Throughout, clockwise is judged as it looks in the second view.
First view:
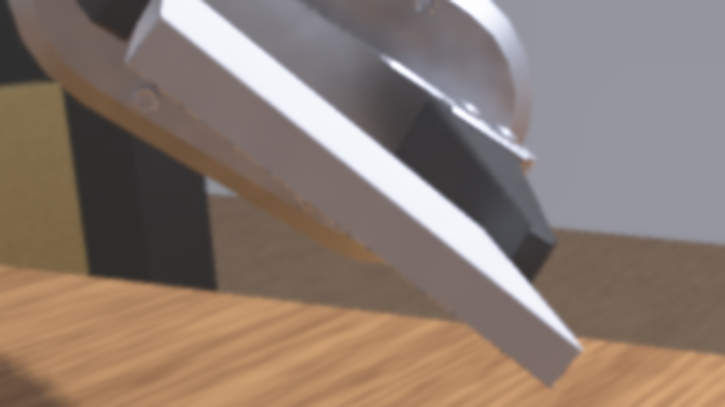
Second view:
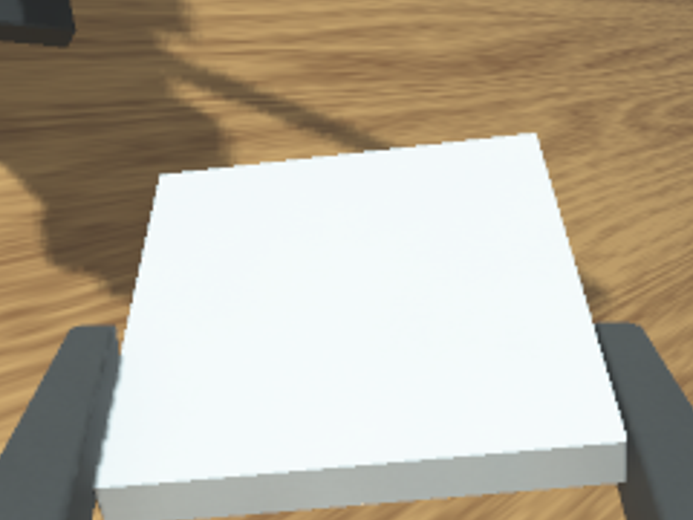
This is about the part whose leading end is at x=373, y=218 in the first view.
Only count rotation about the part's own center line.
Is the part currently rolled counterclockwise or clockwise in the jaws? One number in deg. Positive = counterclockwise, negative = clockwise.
+6.7
